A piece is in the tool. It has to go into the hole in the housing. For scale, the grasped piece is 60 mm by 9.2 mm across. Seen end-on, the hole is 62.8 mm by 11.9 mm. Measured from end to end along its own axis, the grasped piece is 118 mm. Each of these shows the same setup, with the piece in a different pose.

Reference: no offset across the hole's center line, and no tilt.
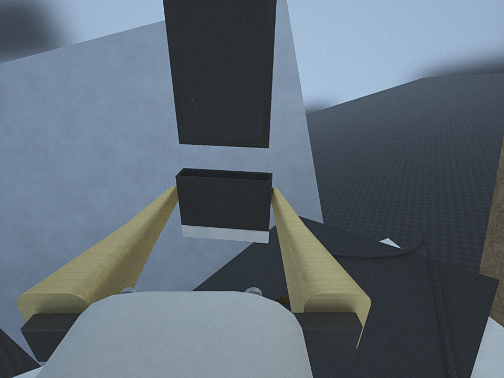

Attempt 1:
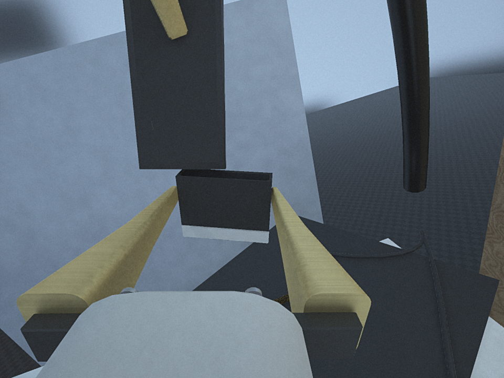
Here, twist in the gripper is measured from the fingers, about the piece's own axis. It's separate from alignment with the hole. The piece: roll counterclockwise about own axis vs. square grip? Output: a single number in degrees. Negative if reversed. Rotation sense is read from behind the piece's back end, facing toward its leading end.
-22

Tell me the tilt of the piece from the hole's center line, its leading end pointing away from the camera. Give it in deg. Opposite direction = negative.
-13

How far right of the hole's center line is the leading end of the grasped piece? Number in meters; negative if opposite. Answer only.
-0.0286

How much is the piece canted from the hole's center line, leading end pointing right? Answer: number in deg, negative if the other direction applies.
-2

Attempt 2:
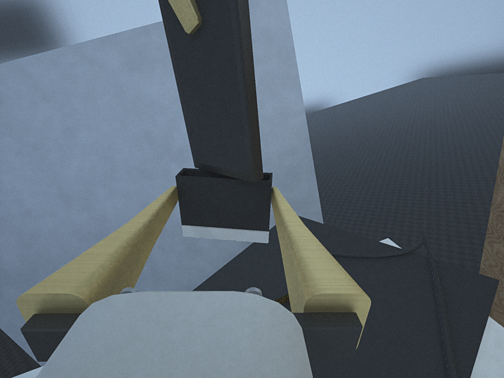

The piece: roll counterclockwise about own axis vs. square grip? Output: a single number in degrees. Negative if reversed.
0

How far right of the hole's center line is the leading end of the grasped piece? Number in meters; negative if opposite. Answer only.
0.0006

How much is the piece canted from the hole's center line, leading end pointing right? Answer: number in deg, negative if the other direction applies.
7

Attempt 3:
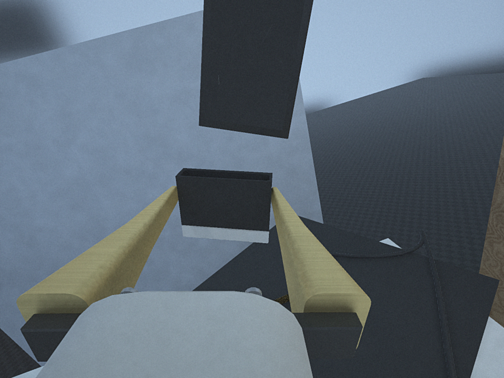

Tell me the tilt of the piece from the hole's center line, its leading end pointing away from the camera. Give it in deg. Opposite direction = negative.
-3

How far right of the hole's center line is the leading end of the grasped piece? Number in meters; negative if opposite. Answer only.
0.0131

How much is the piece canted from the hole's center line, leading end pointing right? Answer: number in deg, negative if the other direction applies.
-6

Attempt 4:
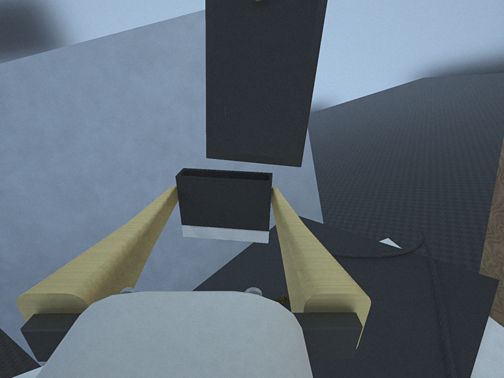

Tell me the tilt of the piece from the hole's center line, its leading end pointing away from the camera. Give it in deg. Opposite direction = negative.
-2

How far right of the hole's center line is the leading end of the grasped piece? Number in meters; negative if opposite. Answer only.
0.0191

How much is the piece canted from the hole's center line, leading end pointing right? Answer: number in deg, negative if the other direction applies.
-3

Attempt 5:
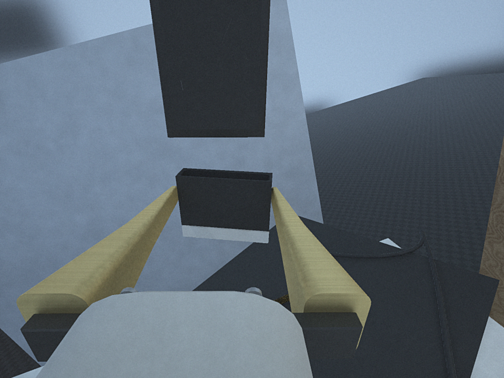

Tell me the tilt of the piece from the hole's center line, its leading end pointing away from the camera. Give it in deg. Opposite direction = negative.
0

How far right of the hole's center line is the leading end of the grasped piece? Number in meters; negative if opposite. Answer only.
-0.0044

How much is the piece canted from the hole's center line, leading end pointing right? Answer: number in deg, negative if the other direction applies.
0

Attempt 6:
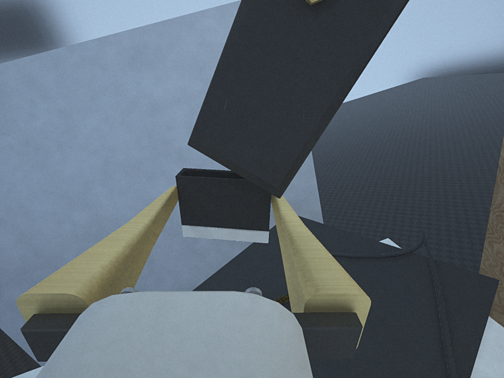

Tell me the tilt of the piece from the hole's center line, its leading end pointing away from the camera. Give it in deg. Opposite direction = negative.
6

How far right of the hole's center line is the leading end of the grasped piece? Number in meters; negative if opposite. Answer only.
0.0065

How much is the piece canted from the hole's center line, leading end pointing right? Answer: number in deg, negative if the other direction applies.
-25

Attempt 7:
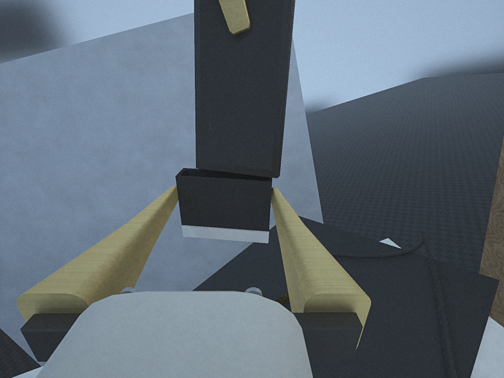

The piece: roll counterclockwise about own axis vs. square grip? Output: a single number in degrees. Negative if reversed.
-12

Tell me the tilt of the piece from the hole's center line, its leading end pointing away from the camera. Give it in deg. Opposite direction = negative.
-9

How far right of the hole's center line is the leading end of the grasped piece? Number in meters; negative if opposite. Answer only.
0.0080

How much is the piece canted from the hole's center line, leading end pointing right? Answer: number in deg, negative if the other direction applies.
-3
